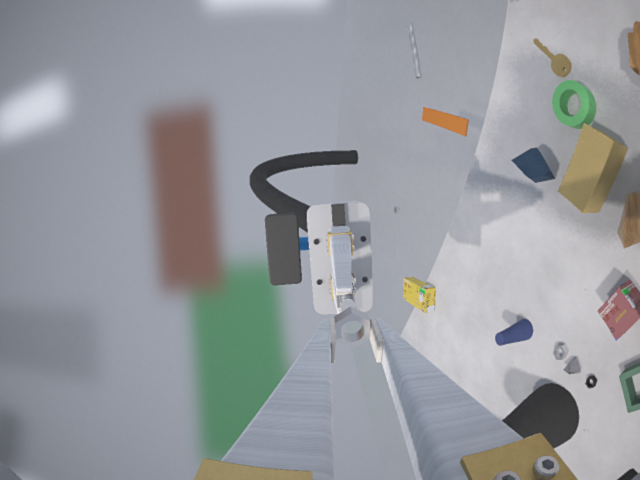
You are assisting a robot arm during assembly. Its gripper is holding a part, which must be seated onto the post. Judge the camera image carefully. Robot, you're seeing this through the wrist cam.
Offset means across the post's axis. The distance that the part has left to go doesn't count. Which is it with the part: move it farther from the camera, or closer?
Move it farther from the camera, 3.8 mm.
